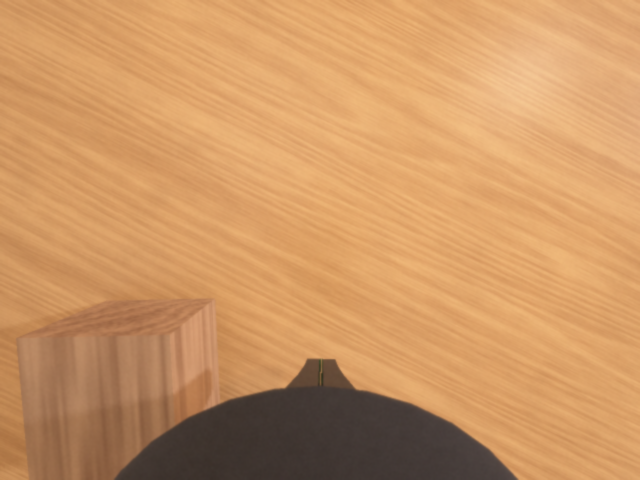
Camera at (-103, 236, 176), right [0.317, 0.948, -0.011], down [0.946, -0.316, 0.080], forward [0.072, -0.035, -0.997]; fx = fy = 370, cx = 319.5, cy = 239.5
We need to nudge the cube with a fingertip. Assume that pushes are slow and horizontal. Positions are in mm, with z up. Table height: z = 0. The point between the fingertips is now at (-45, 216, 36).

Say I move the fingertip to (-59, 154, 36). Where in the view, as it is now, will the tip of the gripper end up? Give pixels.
(161, 382)

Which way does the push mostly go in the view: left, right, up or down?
left

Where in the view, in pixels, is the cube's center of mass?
(136, 376)

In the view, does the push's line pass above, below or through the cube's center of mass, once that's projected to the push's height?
Through it

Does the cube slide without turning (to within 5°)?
Yes.

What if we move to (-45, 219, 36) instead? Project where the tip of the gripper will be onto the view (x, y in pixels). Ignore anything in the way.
(327, 366)
